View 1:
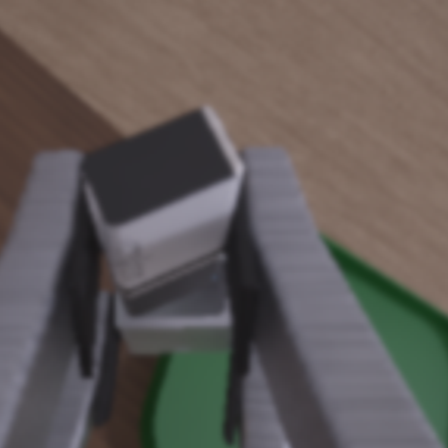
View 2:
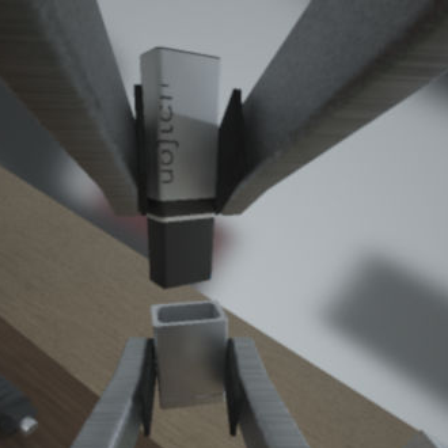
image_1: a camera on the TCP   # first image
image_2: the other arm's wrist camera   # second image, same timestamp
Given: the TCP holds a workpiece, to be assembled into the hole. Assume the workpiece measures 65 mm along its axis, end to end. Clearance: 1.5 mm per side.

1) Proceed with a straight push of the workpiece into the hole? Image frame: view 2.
Not yet. Tilt the workpiece's back end 2° to the left, pivoting on its tip. Turn it 23° clockwise, as seen from its back end. Move the workpiece 2.2 mm to the right and 1.5 mm further from the camera. Then guide it straight in.

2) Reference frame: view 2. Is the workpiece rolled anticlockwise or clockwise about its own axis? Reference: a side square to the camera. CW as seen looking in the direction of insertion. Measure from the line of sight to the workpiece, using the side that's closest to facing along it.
anticlockwise

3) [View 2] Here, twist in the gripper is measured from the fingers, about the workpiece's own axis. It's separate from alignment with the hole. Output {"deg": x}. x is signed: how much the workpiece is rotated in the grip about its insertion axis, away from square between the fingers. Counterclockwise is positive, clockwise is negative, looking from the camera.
{"deg": 23}

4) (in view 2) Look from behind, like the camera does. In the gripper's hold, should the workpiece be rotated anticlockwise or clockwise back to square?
It should be rotated clockwise by 23 degrees.
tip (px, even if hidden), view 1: (163, 276)
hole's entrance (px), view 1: (175, 285)
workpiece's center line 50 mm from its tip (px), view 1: (161, 199)
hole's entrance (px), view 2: (187, 312)
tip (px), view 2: (180, 279)
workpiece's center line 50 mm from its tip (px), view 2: (181, 120)
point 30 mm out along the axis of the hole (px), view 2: (185, 235)
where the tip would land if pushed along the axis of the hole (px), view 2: (182, 314)
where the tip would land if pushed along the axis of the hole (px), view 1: (165, 290)

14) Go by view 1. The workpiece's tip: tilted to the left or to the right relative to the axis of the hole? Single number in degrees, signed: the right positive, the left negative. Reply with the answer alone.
-2
